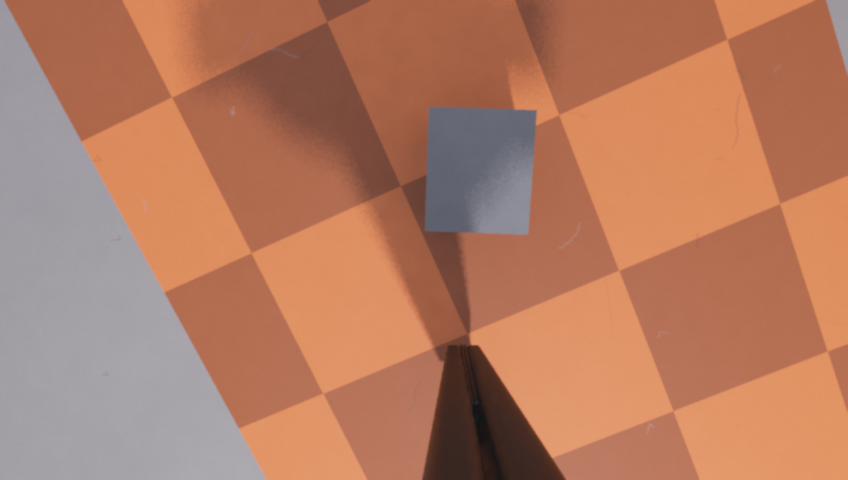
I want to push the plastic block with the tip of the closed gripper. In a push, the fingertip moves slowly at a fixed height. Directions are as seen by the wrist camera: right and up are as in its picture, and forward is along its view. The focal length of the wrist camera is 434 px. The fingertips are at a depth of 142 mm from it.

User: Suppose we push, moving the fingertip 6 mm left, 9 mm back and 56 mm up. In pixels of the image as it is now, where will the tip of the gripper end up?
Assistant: (444, 197)

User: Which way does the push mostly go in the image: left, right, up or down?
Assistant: up

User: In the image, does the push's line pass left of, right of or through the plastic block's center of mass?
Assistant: Left of it

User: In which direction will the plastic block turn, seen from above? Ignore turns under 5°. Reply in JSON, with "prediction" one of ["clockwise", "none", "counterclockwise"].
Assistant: {"prediction": "clockwise"}
